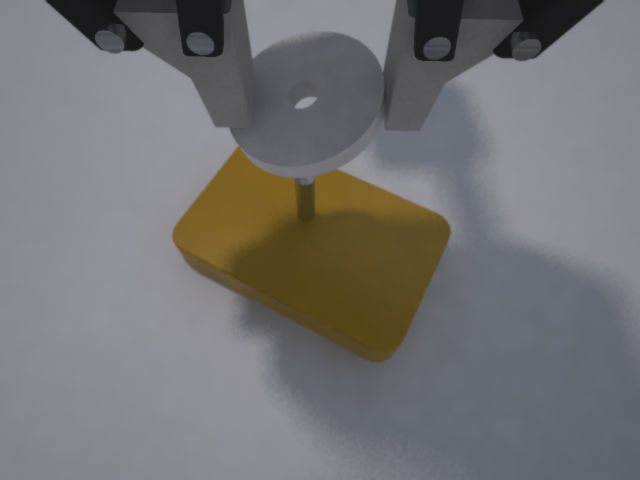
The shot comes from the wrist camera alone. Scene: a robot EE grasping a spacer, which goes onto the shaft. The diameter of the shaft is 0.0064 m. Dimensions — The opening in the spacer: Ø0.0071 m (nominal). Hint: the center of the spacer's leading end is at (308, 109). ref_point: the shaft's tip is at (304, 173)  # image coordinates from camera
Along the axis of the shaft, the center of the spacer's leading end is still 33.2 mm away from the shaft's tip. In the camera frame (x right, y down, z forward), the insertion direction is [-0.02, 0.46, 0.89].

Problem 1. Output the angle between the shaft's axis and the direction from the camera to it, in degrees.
36°

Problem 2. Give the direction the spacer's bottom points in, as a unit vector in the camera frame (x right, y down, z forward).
[0.23, 0.35, 0.91]

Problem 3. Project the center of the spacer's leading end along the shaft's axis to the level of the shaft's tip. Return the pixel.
(309, 190)

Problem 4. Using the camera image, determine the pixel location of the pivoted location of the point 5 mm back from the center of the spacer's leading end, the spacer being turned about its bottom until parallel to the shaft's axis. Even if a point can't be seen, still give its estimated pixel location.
(308, 93)

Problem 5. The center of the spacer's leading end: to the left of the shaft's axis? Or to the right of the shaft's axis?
Right

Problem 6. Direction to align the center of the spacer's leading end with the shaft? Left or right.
Left

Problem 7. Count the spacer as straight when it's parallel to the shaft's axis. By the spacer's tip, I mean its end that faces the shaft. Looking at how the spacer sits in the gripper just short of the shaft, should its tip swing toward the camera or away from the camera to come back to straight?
Its tip should swing 6° toward the camera.

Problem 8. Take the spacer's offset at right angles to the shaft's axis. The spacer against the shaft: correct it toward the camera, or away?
away

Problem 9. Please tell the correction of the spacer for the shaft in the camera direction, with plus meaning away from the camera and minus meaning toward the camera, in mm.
+6.0 mm

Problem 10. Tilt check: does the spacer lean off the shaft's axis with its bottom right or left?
Right

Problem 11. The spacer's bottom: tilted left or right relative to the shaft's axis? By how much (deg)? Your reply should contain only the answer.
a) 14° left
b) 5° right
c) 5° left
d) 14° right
d
